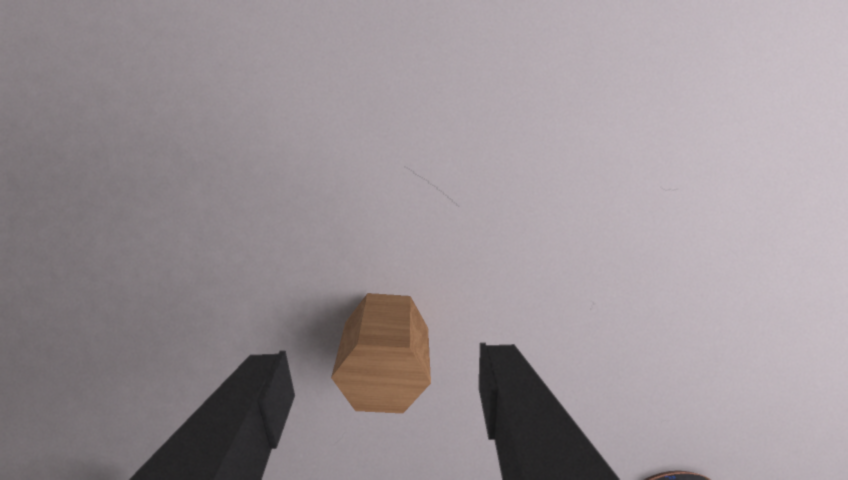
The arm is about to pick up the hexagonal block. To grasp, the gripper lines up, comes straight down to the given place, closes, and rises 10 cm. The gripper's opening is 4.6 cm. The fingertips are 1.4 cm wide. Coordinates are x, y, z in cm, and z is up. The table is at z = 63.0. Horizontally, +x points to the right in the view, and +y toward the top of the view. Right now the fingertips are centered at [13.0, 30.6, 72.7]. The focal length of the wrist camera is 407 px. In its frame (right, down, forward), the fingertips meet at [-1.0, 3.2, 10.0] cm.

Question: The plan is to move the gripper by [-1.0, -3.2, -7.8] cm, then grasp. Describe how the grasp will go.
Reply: It slips out as the fingers close.
